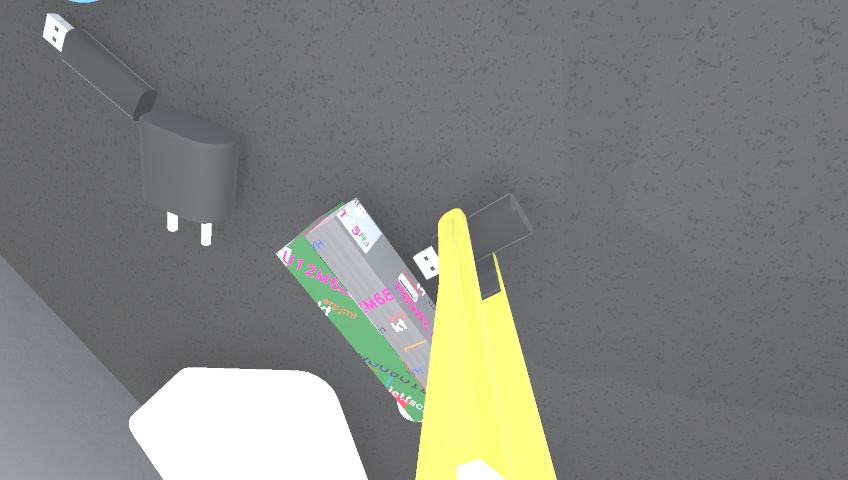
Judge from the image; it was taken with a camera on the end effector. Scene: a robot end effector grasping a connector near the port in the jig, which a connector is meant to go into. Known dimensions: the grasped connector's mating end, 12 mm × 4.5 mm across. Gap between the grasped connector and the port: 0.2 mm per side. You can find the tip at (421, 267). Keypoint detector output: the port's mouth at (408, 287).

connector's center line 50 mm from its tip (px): (519, 214)
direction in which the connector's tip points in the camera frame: [-0.78, 0.45, 0.44]
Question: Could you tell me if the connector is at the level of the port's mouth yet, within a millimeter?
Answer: no
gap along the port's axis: 3.4 mm
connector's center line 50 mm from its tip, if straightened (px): (521, 217)
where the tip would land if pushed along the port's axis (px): (415, 270)
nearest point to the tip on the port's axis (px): (414, 284)
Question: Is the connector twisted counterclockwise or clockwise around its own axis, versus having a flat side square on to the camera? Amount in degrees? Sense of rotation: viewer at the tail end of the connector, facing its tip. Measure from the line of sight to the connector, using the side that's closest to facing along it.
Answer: counterclockwise, 8°
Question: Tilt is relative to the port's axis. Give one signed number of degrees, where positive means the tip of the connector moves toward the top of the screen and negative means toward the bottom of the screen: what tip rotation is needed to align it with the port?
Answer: 2
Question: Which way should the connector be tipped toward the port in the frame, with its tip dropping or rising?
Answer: rising
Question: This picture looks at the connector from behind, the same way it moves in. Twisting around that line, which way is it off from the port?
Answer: Clockwise.
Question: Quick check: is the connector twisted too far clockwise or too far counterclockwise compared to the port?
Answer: clockwise
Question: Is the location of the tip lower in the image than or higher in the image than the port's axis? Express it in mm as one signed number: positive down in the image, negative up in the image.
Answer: -5.5
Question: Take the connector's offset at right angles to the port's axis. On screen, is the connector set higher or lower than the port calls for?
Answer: higher
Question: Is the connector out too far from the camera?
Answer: Yes
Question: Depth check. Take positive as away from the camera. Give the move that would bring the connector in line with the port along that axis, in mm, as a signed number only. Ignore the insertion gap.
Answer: -12.2
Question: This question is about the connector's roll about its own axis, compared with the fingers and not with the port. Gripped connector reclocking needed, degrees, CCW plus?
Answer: +25°
